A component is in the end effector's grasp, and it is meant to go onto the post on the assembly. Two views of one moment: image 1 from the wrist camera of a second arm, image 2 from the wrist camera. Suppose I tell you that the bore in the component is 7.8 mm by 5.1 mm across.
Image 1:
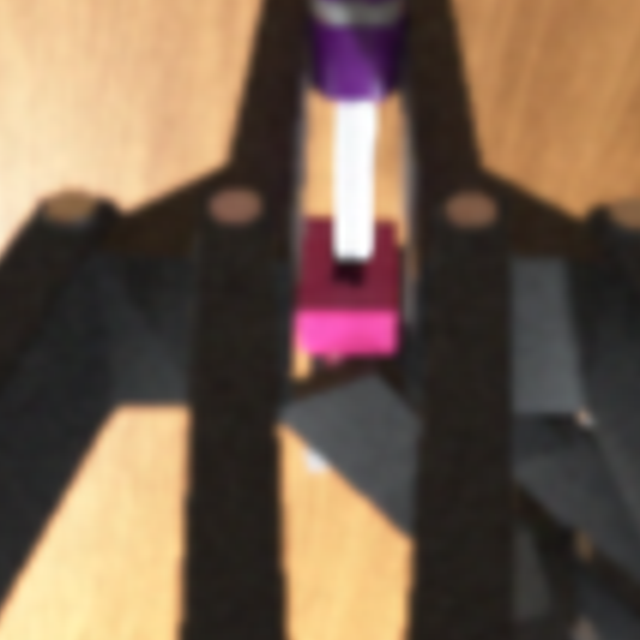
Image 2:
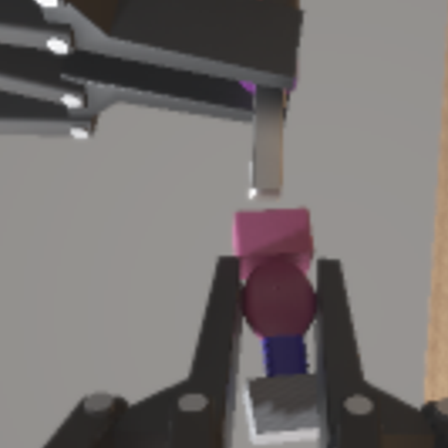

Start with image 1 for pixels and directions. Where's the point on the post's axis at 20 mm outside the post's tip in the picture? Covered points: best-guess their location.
[351, 326]

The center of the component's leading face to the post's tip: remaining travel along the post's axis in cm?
0.64 cm

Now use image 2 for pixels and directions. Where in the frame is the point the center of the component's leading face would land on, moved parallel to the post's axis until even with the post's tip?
[270, 198]

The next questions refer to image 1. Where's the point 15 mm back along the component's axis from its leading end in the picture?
[348, 316]

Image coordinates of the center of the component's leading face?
[348, 263]

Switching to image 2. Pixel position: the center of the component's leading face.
[269, 222]

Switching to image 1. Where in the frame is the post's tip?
[353, 239]

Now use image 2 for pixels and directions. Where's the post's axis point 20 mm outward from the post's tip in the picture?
[263, 275]

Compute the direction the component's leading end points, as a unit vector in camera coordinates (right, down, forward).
[-0.12, -0.94, 0.32]

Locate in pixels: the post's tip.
[266, 196]

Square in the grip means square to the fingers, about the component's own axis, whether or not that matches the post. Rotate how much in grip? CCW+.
+5°

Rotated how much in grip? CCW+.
-5°

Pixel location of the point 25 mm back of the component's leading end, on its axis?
[281, 323]

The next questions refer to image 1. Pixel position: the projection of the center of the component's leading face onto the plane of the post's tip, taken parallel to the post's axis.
[349, 233]

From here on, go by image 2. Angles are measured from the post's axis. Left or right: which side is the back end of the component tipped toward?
Right

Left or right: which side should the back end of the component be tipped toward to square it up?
Left

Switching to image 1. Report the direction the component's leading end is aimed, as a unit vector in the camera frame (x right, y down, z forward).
[0.02, -0.67, -0.74]
